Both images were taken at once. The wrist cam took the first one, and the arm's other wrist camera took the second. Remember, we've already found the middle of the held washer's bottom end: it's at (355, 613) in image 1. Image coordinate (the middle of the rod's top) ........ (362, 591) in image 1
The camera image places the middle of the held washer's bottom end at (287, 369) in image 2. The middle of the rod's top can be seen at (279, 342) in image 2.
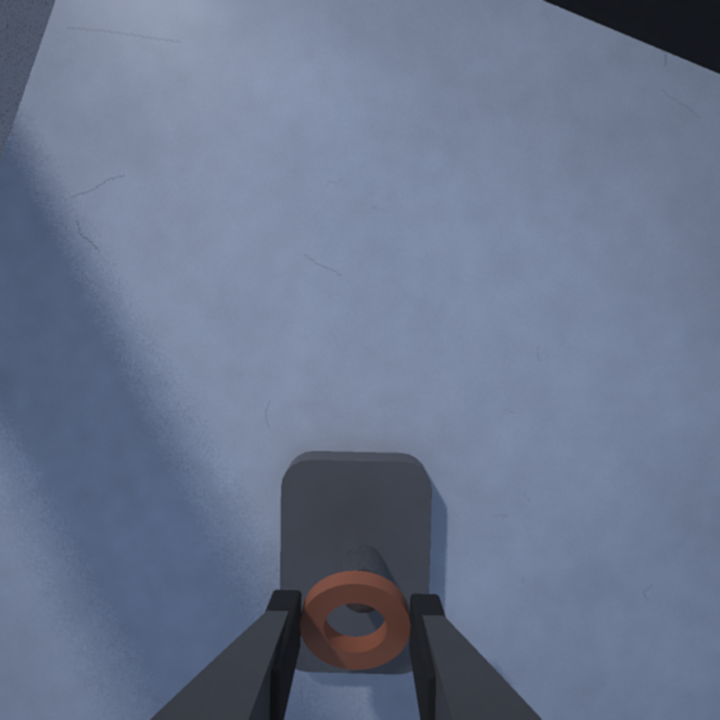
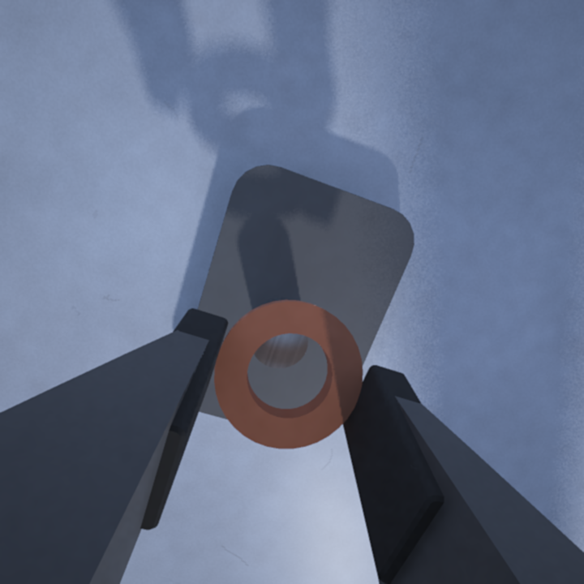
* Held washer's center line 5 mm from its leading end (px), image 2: (290, 375)
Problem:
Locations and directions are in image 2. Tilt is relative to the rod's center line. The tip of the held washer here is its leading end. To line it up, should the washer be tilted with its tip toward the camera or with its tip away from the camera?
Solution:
Tilt it 13° with its tip toward the camera.
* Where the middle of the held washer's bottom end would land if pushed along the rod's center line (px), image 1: (356, 589)
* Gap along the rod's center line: 13 mm
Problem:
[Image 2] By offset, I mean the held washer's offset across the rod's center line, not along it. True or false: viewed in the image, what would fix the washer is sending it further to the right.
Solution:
False
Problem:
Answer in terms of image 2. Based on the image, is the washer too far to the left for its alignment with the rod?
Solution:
No
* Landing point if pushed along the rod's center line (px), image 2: (286, 347)
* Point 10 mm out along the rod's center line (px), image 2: (279, 359)
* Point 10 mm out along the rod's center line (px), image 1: (362, 609)
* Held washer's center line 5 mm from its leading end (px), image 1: (355, 627)
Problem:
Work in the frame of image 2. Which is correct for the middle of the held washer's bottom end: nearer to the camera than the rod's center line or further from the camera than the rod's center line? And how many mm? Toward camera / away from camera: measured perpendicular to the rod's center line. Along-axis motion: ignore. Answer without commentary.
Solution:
Further, 1 mm
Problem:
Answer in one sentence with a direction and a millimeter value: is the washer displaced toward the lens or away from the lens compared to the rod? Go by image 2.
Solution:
It is displaced 1 mm away from the lens.
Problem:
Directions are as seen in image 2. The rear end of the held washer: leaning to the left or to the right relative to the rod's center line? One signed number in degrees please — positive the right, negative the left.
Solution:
4
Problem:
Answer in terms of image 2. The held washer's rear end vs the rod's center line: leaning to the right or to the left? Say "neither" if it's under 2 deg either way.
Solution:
Right
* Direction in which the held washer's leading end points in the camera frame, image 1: [0.01, -0.29, 0.96]
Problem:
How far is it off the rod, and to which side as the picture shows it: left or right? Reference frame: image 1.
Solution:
2 mm to the left
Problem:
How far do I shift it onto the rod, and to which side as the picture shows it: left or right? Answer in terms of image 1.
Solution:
2 mm to the right
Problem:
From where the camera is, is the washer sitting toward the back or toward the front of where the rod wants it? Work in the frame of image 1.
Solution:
front
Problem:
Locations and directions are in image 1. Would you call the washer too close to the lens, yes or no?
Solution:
Yes
